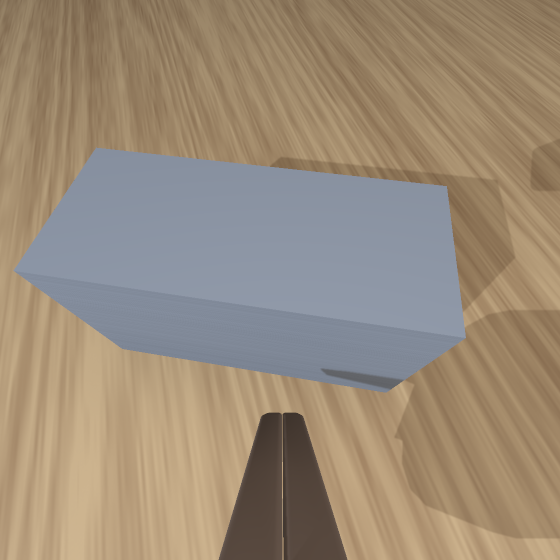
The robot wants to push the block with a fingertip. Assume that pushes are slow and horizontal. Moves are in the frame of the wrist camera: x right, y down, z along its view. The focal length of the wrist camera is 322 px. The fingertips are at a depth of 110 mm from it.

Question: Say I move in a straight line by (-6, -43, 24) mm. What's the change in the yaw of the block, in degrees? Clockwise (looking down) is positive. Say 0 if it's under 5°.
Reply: -10

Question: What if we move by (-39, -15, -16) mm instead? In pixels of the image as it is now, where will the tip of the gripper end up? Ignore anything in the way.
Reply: (149, 389)

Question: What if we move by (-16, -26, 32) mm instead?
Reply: (245, 329)

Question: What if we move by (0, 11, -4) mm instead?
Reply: (281, 457)

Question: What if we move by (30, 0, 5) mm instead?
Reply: (365, 412)

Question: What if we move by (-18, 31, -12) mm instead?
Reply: (223, 536)

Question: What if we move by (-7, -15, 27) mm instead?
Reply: (266, 355)

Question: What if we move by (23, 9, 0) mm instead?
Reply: (350, 445)
